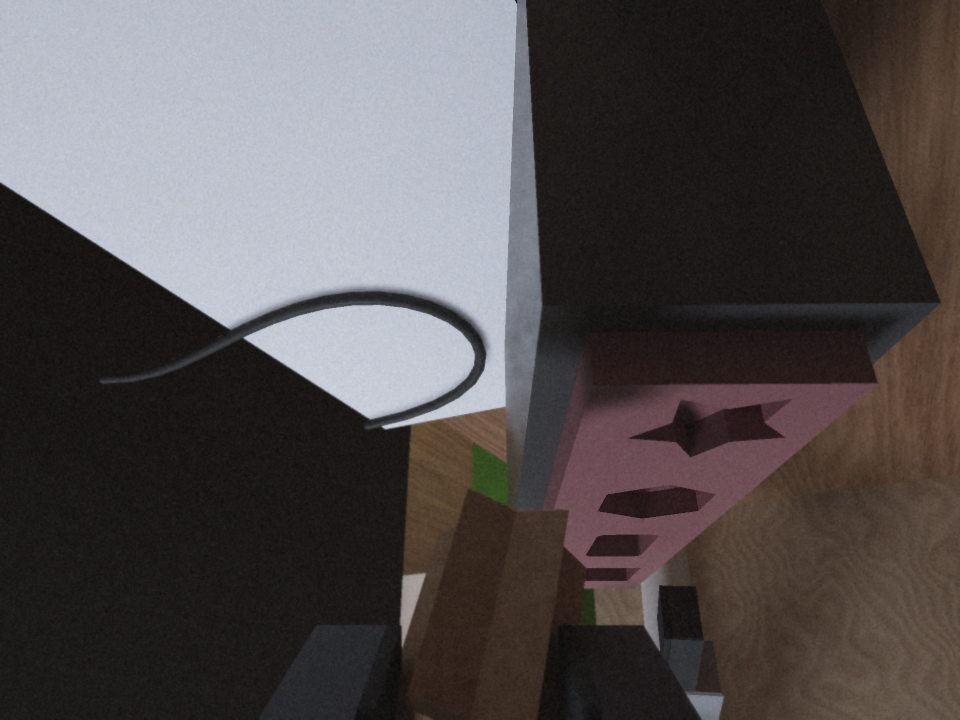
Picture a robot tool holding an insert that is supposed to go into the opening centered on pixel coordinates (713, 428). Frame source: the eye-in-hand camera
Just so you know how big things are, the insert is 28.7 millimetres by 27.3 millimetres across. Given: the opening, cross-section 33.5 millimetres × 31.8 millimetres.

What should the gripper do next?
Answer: Tilt the insert's rear end 9° right and 21° away from the camera, pivoting on its leading end. Move the insert 40.0 mm right and 10.4 mm away from the camera. Then guide it straight in.
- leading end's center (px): [514, 532]
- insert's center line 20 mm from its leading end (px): [491, 635]
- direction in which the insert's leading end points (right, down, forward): [0.23, -0.66, 0.72]
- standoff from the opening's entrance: 21.5 mm
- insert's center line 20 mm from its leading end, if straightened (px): [516, 649]
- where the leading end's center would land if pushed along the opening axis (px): [511, 425]
